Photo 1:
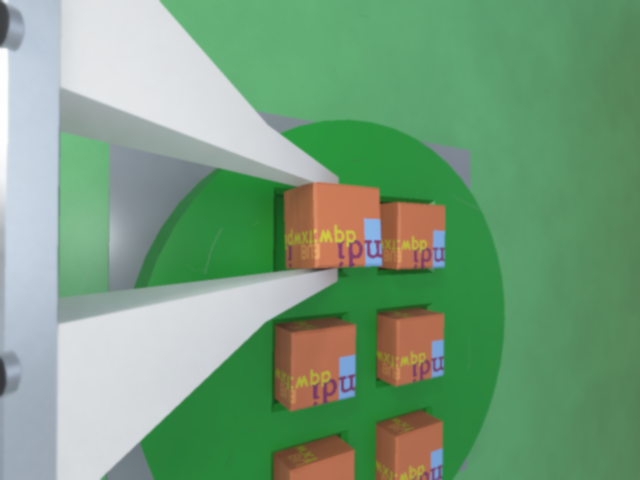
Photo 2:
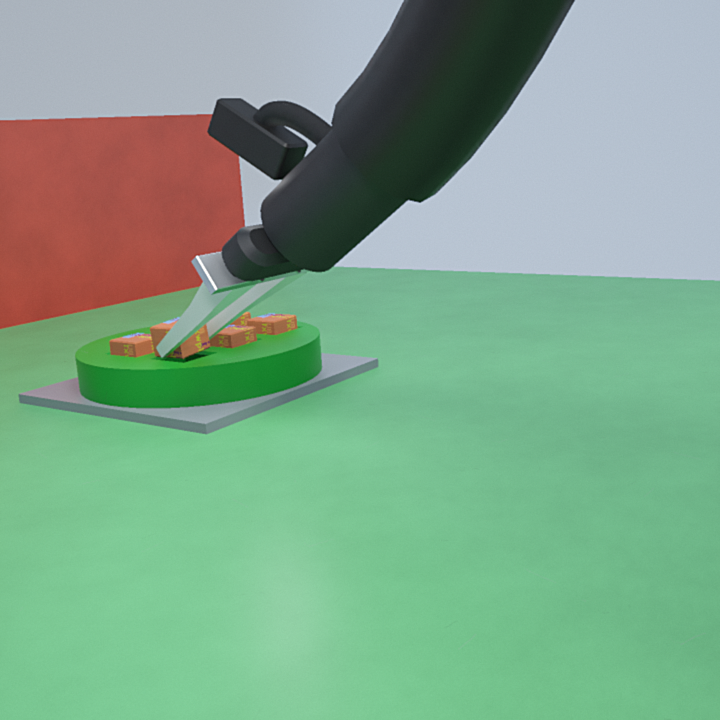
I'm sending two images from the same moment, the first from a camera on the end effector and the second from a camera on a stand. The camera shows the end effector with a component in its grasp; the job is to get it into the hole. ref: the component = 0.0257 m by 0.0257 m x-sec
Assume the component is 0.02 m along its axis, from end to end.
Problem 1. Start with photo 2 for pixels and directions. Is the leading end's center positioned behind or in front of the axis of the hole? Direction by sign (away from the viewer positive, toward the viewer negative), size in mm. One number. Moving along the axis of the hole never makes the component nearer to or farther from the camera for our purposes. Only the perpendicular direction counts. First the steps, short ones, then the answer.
Photo 2: leading end at (183, 352), hole at (184, 355)
Photo 1: leading end at (316, 231), hole at (314, 234)
Let g be the gap along the axis, d the offset away from photo 2's camera, and s the offset to the right in photo 2
s ≈ -0.6 mm
In photo 2 it looks 2.2 mm out along the axis: 0.98 g + 0.2 d = 2.2
In photo 1 it looks -1.3 mm across the axis (down is positive): 0.7 d + 0.71 s = -1.3
Solving: g = 2.5 mm, d = -1.2 mm
Answer: -1.2
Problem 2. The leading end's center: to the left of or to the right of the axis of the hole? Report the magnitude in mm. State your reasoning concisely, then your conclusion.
Leading end at (183, 352), hole at (184, 355)
Gap along the axis ≈ 2.5 mm
Pushed straight in, it lands at (183, 356)
Its miss has a component of 0.9 px to the left
Scale that way ≈ 1.55 px/mm
Offset = 0.9 / 1.55 = 0.6 mm
Answer: Left, 0.6 mm
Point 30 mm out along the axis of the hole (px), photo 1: (364, 234)
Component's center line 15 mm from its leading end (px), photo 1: (340, 227)
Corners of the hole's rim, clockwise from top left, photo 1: (279, 193), (346, 198), (345, 271), (278, 274)
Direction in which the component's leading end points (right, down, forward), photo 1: [-0.53, 0.07, 0.84]
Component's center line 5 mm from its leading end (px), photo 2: (181, 345)
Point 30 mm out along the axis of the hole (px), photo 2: (179, 310)
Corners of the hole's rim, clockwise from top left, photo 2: (154, 358), (184, 349), (214, 352), (184, 361)
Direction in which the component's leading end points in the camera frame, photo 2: [0.13, 0.96, 0.26]
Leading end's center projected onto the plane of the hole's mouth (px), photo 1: (312, 231)
